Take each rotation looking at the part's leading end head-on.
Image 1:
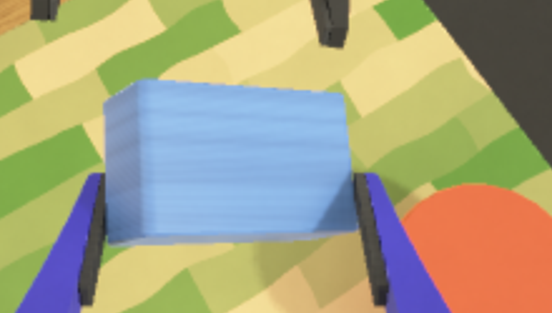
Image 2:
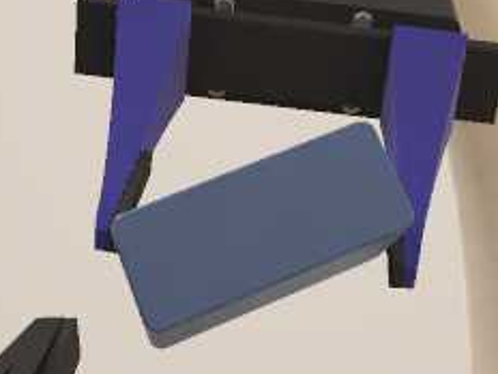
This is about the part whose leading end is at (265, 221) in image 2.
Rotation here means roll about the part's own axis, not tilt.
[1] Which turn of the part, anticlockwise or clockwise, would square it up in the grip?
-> Clockwise
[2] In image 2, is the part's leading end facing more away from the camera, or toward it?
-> Toward
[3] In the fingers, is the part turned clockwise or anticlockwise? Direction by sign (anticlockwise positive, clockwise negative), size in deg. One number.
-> 30
